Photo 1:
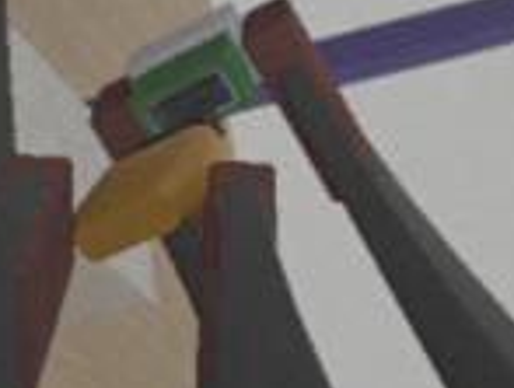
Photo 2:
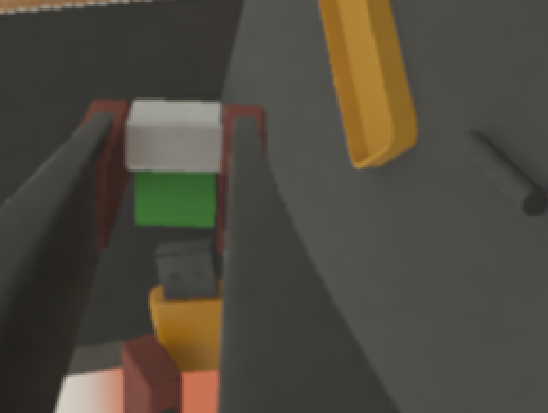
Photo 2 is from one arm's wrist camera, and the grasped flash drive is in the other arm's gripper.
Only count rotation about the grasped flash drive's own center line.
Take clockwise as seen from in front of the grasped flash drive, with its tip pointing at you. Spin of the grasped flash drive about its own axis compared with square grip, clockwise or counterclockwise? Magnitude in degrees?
Clockwise, 30 degrees

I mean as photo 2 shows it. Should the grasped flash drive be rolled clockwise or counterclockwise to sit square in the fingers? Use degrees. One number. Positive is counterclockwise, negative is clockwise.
30

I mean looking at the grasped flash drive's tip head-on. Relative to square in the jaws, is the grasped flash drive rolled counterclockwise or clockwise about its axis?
Clockwise

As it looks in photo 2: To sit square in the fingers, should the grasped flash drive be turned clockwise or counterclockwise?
Counterclockwise
